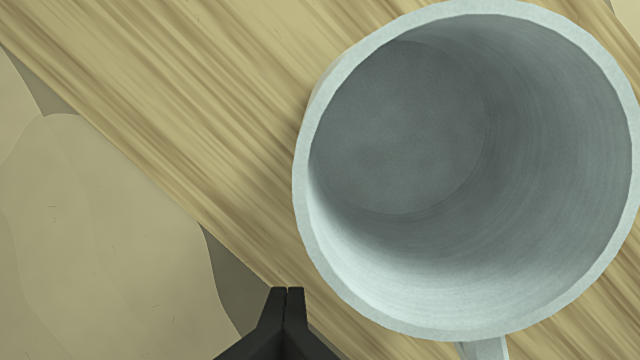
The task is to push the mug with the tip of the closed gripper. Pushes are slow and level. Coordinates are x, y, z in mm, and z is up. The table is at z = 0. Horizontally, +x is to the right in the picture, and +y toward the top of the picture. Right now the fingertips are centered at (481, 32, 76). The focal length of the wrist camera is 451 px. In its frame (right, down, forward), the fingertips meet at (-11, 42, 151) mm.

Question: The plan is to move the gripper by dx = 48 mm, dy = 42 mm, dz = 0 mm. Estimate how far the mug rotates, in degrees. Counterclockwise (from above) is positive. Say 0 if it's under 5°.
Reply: 0

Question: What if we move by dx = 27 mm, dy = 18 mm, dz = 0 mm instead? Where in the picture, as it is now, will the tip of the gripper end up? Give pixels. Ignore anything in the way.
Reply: (368, 256)

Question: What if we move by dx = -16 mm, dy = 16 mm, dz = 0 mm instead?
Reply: (236, 262)

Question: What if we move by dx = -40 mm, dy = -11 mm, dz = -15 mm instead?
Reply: (184, 311)
